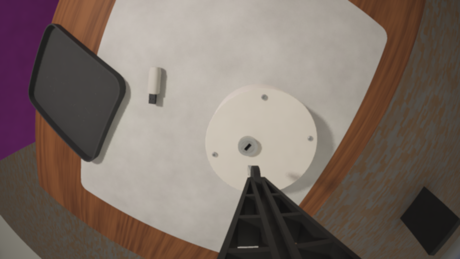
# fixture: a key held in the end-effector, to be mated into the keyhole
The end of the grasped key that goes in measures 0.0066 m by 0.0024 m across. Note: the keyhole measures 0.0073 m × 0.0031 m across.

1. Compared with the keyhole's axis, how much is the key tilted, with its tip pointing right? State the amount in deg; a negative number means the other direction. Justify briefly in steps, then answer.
Tip at x=248, y=168
30 mm back along its center line: x=253, y=181
If it were straight, that would be at x=250, y=193
The difference has a component of 4.2 px right
At about 1.76 px/mm, that's 4.2 / 1.76 = 2.4 mm
Its back end leans asin(2.4 / 30) = 5° that way, so its tip points left
So: -5
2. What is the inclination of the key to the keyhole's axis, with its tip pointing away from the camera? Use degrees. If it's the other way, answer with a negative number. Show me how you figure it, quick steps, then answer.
Tip at x=248, y=168
30 mm back along its center line: x=253, y=181
If it were straight, that would be at x=250, y=193
The difference has a component of 11.2 px toward the camera
At about 1.43 px/mm, that's 11.2 / 1.43 = 7.8 mm
Its back end leans asin(7.8 / 30) = 15° that way, so its tip points away from the camera
So: 15
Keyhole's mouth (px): x=247, y=147
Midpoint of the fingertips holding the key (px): x=255, y=184
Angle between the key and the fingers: 6°
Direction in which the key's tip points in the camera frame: [0.00, -0.04, 1.00]
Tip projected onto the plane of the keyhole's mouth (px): x=247, y=147
